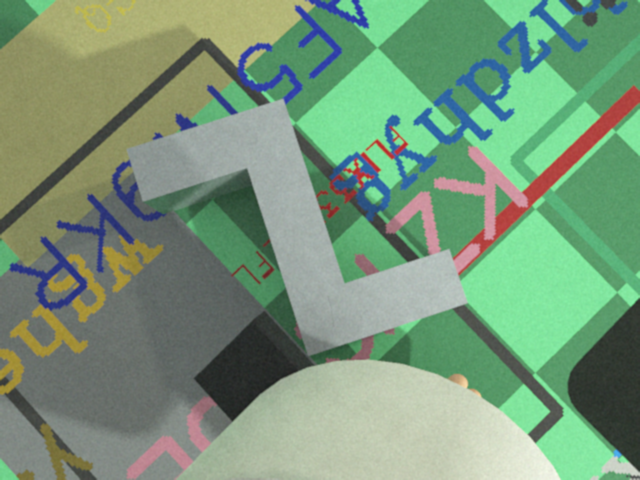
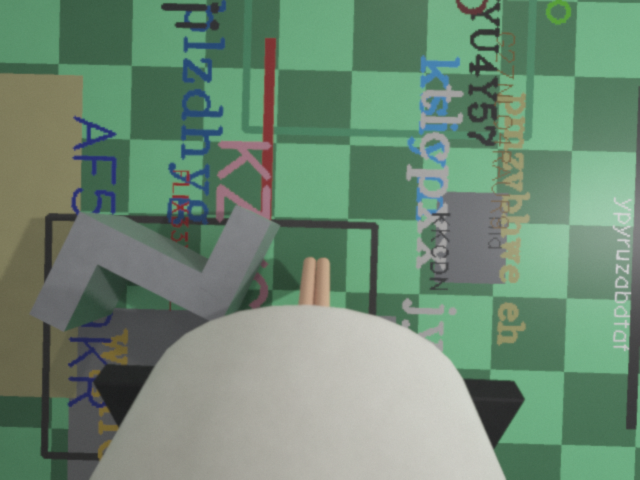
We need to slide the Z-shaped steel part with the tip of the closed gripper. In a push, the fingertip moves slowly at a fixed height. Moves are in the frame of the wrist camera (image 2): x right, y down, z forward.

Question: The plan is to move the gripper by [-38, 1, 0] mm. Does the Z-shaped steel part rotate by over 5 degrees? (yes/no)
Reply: no
